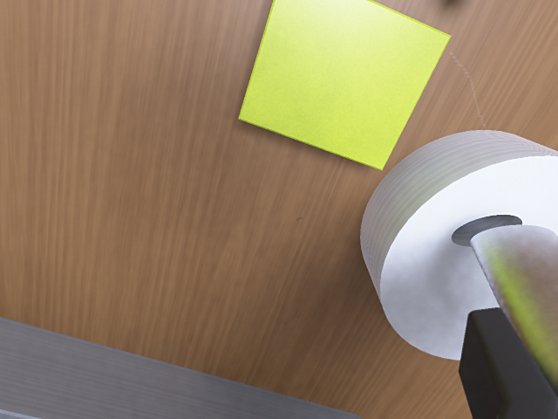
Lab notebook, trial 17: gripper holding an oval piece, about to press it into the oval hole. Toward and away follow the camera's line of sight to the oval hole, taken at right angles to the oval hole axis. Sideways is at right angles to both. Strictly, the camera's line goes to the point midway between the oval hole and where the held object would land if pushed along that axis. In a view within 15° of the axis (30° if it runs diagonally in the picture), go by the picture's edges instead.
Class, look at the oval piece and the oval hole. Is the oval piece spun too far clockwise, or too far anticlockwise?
clockwise

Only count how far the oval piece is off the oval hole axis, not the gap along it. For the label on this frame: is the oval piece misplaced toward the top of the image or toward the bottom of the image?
Top

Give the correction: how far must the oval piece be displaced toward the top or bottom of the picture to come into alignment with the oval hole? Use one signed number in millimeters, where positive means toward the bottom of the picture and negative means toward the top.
+3 mm

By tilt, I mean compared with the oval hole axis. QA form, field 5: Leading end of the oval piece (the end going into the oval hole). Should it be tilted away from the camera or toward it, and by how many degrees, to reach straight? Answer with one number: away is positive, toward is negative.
-9°

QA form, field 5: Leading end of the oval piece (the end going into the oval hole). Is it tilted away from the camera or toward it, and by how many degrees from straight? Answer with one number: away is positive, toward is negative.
9°

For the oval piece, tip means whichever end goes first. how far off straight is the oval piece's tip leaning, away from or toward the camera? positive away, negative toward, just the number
+9°

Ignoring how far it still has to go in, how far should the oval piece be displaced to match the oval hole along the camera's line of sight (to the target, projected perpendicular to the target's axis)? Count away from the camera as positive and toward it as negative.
+4 mm

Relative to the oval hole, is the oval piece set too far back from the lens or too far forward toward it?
Too far forward toward the lens, 4 mm.

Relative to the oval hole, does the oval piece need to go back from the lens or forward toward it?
Back from the lens, 4 mm.

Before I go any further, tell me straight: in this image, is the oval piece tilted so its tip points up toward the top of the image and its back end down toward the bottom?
Yes

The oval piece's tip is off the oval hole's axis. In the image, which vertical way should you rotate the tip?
Down

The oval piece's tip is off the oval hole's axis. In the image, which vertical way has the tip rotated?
Up
